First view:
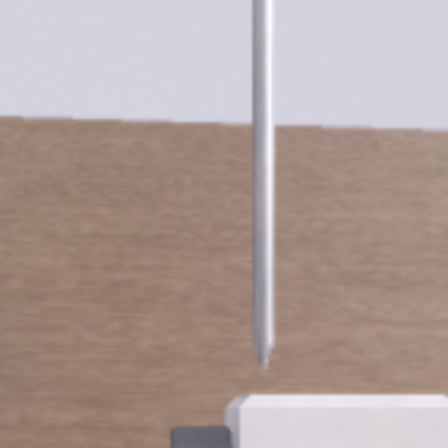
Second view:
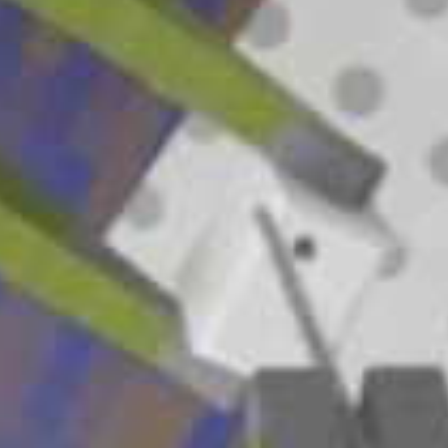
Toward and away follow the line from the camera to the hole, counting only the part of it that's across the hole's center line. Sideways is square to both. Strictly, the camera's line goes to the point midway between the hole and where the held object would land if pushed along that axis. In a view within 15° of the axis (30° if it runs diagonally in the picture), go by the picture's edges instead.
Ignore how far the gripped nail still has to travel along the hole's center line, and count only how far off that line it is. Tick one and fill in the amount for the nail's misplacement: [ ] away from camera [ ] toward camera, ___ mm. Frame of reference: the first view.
Toward camera, 9 mm
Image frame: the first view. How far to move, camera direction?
9 mm away from the camera.
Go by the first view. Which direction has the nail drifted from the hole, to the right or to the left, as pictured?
It has drifted to the left.
